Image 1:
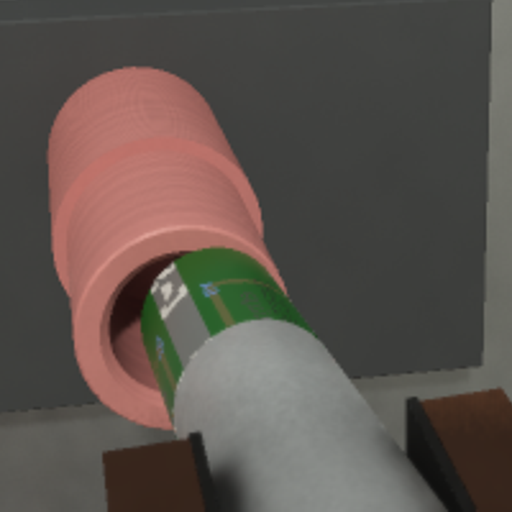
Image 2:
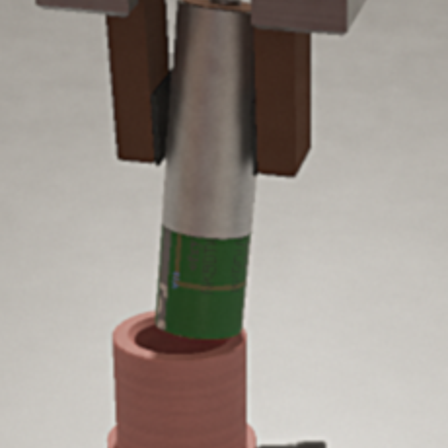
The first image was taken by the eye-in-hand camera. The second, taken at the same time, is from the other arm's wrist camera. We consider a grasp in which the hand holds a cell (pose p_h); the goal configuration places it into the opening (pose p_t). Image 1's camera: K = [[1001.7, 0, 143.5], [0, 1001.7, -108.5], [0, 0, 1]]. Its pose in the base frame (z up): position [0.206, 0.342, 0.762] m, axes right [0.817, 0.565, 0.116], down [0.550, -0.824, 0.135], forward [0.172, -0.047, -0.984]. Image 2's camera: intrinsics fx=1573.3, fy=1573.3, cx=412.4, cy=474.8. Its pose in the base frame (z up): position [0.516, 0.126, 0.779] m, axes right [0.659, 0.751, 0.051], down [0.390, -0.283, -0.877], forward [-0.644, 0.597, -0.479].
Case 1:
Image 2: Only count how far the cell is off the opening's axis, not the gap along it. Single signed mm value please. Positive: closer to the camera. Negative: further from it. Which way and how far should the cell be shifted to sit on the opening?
1
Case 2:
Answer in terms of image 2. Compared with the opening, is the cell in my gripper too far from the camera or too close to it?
It's too far from the camera.
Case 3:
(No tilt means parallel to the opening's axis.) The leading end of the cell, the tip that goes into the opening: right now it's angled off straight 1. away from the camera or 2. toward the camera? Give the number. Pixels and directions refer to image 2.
2
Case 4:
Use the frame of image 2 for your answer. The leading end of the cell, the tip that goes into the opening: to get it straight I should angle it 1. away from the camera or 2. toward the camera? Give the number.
1
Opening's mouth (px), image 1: [184, 330]
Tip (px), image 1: [212, 318]
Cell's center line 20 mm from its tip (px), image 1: [256, 400]
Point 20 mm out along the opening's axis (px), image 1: [213, 436]
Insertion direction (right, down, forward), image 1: [-0.12, -0.14, 0.98]
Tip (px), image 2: [198, 326]
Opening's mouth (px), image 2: [179, 333]
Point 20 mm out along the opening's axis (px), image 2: [177, 241]
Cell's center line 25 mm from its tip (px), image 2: [208, 208]
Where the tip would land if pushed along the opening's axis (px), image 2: [198, 331]
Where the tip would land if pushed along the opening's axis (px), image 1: [210, 313]
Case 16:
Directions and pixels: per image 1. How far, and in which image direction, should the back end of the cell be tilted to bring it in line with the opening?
5° to the left
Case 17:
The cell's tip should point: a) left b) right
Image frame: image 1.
b
